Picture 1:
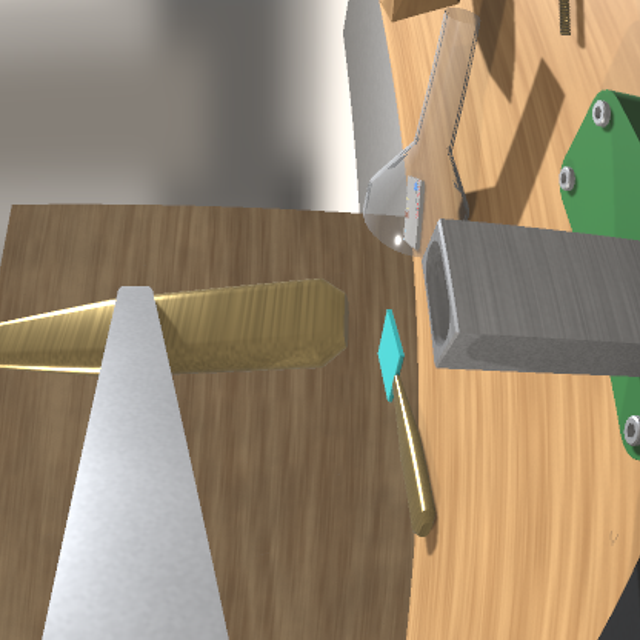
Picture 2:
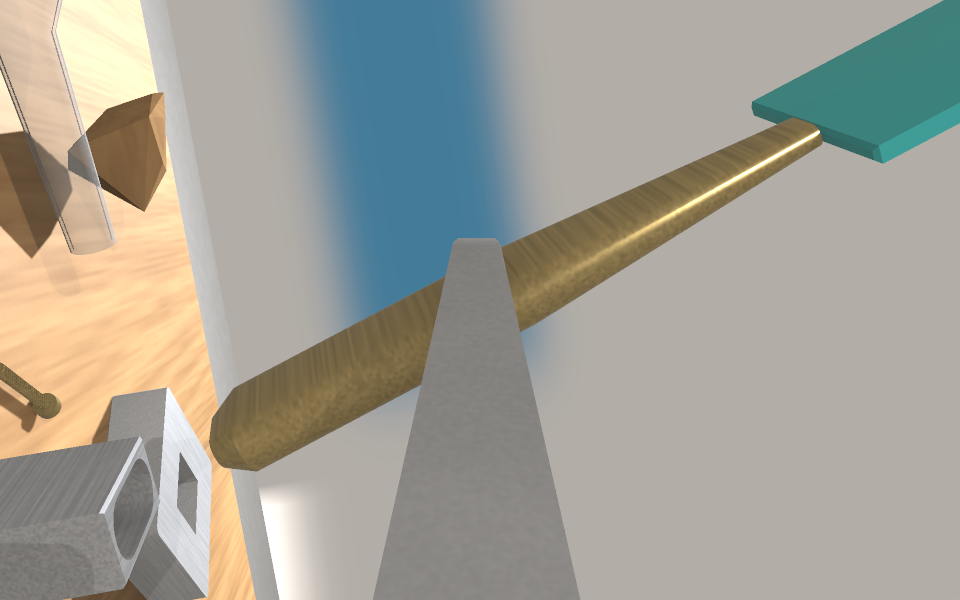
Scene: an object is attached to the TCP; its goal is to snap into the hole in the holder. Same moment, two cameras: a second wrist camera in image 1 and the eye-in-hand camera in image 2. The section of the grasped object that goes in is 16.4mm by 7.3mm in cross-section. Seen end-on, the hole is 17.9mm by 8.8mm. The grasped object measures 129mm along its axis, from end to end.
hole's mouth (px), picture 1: [437, 292]
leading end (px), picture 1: [346, 320]
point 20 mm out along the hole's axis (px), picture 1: [313, 285]
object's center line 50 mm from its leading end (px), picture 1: [84, 338]
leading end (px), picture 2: [219, 441]
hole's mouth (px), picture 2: [134, 507]
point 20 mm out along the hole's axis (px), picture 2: [281, 481]
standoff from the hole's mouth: 13.5 mm
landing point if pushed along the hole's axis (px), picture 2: [117, 458]
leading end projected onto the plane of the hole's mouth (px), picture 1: [424, 324]

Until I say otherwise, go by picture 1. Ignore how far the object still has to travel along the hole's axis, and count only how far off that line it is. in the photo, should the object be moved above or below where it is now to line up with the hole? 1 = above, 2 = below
1

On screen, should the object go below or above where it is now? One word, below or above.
above

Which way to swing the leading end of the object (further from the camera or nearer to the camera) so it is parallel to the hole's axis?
further

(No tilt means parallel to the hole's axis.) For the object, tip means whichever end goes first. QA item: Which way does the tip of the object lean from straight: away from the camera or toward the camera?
The tip leans 18° toward the camera.

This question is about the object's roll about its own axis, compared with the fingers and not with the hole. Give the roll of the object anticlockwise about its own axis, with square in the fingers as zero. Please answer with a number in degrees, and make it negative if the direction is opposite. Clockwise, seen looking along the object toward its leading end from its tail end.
-18

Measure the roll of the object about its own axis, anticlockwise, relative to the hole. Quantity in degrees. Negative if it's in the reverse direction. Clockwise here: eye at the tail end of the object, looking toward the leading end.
6

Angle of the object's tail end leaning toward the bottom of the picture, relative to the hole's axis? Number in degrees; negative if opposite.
7

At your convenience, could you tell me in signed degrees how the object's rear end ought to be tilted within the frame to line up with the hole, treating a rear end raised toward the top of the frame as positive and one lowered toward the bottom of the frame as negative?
+7°

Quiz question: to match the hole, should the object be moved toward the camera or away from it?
Toward it

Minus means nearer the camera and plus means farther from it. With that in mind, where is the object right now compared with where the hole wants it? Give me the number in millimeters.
+6.3 mm
